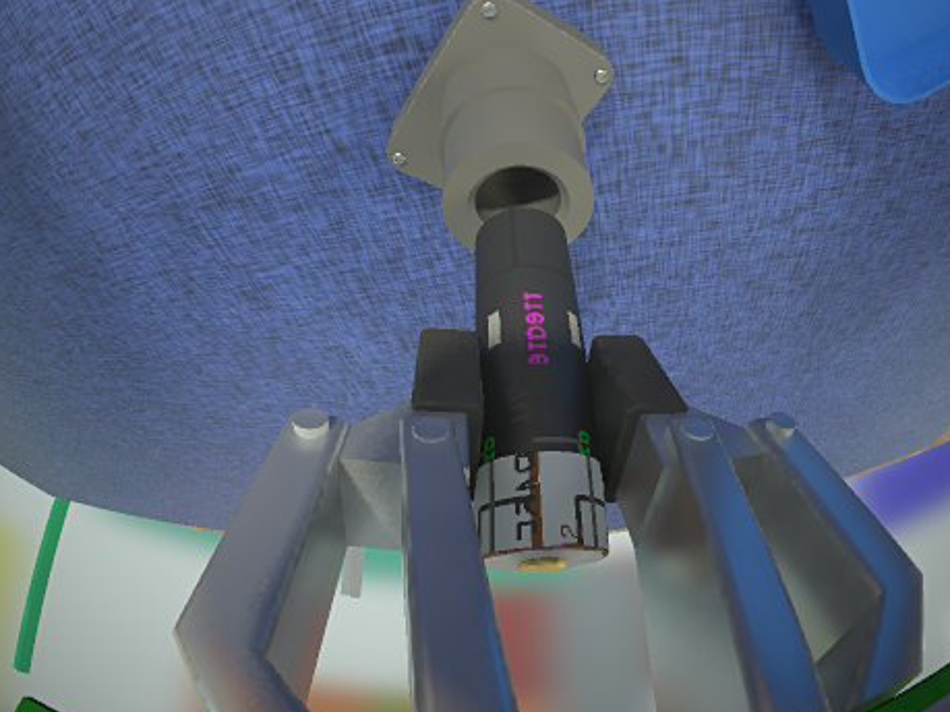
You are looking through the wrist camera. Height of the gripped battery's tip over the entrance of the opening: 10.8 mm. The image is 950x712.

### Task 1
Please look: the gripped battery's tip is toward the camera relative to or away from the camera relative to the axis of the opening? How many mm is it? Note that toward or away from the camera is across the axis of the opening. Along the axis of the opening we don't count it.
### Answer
Away, 1 mm
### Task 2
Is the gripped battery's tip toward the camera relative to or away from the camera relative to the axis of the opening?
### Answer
Away
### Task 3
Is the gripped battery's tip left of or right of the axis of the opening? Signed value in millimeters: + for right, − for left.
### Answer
0
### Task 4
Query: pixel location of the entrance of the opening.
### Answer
(518, 207)
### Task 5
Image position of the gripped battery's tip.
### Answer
(520, 241)
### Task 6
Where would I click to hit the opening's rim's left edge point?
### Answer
(474, 211)
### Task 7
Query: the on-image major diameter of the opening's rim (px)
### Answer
88 px
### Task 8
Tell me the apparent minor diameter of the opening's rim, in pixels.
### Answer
67 px
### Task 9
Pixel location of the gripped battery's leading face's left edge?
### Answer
(475, 245)
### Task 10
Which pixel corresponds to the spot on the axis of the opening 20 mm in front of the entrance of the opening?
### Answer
(524, 267)
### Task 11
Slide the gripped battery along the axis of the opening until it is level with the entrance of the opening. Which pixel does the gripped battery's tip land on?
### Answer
(517, 210)
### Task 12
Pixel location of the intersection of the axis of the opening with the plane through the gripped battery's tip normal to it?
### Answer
(521, 237)
